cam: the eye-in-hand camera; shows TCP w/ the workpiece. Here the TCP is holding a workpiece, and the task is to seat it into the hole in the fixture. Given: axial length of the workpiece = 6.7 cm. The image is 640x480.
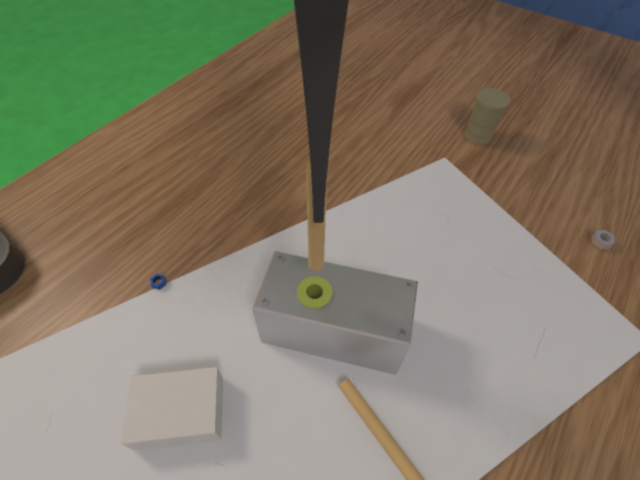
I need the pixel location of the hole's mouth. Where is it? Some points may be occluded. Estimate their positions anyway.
x=314, y=291
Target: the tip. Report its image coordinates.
x=316, y=263
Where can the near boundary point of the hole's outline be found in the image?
x=314, y=299
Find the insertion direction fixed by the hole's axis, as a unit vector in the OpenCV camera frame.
[-0.01, 0.59, 0.80]
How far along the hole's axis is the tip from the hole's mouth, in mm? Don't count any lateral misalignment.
30 mm
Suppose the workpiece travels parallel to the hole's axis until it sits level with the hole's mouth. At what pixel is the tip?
x=316, y=292
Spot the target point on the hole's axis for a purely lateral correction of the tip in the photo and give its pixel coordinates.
x=314, y=262
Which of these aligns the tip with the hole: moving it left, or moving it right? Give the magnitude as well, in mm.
Left, 1 mm
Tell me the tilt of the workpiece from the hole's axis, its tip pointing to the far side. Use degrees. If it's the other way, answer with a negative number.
0
